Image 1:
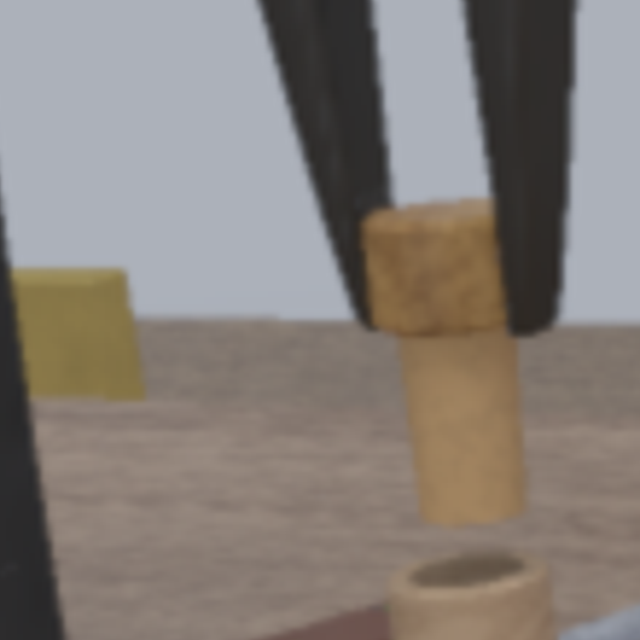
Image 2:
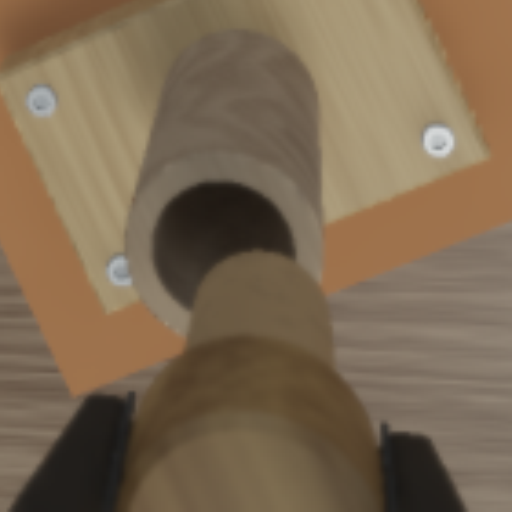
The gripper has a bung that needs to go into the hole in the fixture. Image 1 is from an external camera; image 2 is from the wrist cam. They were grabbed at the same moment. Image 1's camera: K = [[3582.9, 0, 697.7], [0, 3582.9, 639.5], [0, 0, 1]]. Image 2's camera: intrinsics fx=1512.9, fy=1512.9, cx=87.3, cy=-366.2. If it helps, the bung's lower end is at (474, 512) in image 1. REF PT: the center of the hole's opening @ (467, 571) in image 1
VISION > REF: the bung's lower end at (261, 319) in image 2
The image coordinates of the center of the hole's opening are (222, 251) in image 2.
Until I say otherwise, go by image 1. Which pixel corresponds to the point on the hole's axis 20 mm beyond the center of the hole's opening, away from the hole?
(448, 427)

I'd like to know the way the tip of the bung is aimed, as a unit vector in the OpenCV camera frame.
[0.08, 0.96, 0.25]

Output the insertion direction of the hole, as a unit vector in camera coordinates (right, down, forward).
[0.10, 0.95, 0.29]

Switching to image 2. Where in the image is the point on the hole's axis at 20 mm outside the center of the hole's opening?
(212, 343)

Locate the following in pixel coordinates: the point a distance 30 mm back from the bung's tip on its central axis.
(252, 481)

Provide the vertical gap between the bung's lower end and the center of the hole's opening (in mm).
9.2 mm

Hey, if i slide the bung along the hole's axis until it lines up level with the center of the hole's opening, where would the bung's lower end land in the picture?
(263, 278)

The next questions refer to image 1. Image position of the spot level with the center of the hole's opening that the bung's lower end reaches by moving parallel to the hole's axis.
(482, 579)

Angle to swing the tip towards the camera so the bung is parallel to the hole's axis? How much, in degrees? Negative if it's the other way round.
-2

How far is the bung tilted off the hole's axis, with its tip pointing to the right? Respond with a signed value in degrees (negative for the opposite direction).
-1

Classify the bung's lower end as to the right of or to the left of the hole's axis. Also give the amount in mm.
right, 2.0 mm

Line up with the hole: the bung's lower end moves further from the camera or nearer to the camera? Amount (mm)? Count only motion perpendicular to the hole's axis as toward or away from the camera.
further, 4.9 mm

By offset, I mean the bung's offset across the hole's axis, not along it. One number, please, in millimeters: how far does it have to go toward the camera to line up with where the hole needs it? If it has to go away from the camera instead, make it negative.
-4.9 mm
